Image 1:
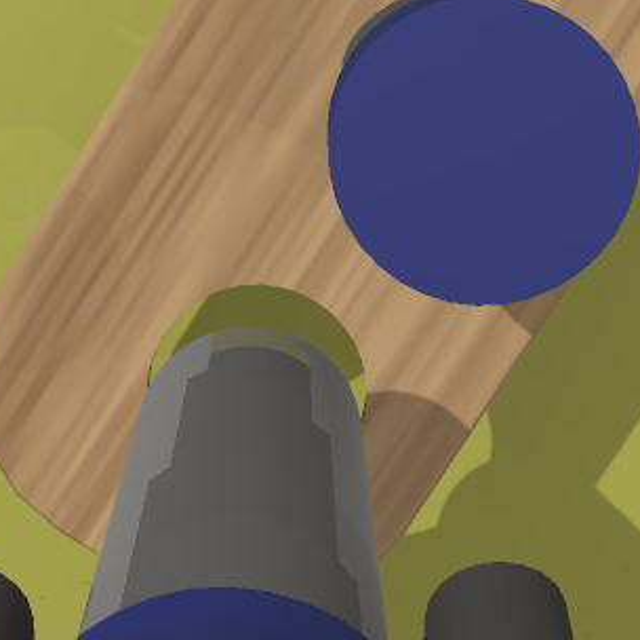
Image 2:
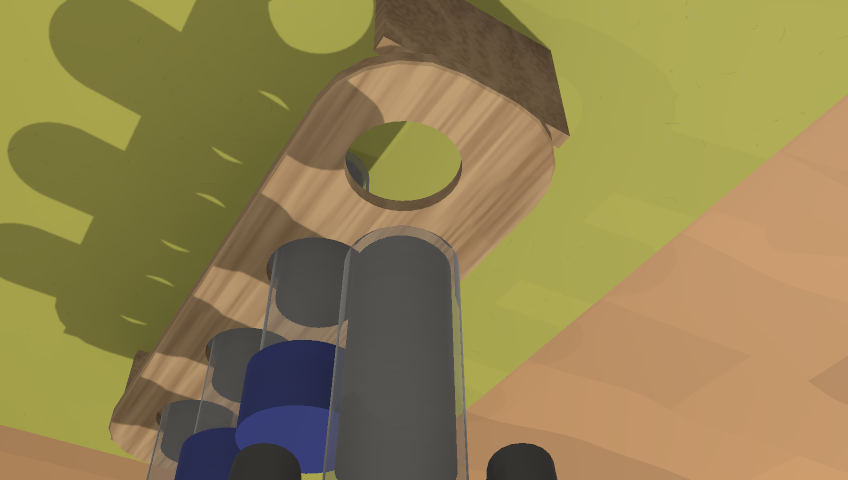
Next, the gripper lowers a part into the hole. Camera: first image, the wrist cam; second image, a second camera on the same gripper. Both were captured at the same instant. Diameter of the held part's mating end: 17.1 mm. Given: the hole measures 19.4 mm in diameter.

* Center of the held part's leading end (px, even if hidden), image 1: x=249, y=431
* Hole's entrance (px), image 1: x=256, y=393
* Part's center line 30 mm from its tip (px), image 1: x=237, y=600
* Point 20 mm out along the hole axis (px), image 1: x=247, y=461
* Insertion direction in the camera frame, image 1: [0.01, -0.11, 0.99]
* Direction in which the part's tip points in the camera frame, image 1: [0.00, -0.16, 0.99]
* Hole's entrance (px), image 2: x=403, y=168
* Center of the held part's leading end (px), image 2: x=402, y=263
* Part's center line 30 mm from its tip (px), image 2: x=397, y=435
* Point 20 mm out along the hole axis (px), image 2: x=402, y=257
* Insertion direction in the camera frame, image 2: [-0.01, -0.72, 0.70]
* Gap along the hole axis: 19.3 mm
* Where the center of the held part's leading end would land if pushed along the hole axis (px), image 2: x=402, y=178
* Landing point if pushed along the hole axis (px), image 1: x=258, y=369
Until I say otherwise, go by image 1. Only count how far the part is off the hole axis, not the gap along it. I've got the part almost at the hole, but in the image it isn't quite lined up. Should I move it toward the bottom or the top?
bottom
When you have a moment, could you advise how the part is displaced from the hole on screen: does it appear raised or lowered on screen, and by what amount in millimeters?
Raised, 2.2 mm
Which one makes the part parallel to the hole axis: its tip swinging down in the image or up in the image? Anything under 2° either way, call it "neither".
Down
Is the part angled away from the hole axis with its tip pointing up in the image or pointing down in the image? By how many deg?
Up, 3°
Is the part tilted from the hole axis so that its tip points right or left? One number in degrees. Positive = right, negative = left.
-1
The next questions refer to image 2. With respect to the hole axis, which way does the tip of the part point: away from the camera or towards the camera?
Away
